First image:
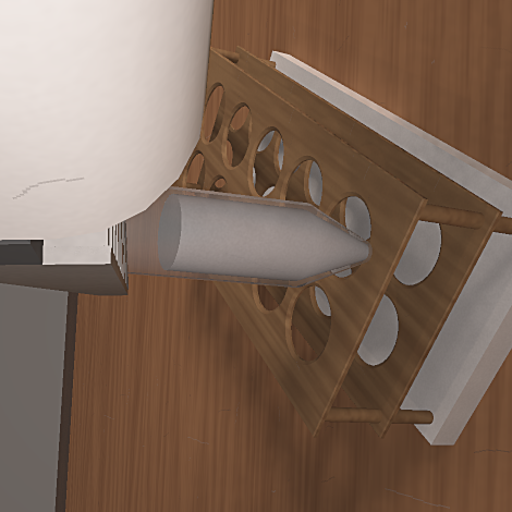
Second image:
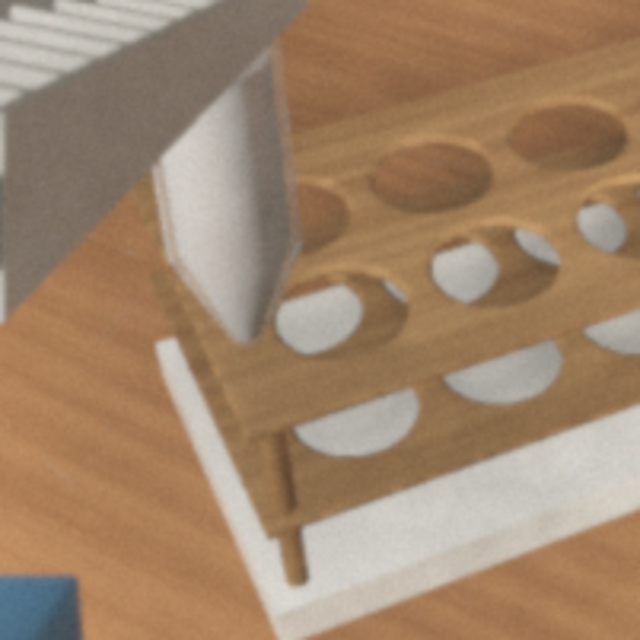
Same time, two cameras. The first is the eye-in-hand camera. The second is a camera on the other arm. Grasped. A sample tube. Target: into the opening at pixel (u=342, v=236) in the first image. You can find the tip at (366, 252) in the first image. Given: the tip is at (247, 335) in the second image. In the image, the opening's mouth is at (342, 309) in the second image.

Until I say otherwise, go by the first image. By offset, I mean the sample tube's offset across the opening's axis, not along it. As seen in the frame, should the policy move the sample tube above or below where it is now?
Above
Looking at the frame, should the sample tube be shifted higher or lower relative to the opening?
Higher
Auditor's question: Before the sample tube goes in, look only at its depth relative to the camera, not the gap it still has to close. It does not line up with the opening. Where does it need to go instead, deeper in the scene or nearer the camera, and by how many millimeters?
Deeper in the scene, 19.9 mm
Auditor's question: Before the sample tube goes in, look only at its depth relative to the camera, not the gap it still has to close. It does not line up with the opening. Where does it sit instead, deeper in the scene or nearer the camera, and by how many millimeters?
Nearer the camera, 19.9 mm
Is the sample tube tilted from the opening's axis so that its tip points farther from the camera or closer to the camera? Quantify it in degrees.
closer, 3 degrees
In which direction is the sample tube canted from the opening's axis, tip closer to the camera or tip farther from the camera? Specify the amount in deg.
closer, 3 degrees
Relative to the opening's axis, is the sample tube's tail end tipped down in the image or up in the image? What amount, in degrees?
down, 1 degree
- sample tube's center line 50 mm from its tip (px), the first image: (206, 235)
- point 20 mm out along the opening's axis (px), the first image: (288, 229)
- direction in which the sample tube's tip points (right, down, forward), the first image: [0.95, 0.06, 0.30]
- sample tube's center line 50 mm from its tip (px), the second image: (215, 109)
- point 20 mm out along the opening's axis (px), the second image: (332, 230)
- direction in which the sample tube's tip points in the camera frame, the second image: [-0.01, 0.80, 0.60]
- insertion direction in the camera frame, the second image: [0.00, 0.76, 0.64]
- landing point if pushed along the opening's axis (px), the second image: (250, 353)
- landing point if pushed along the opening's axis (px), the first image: (379, 254)
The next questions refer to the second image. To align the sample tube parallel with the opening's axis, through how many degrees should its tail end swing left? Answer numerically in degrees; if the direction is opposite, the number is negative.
+2
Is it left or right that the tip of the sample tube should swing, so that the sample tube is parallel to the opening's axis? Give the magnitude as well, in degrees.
right, 2 degrees
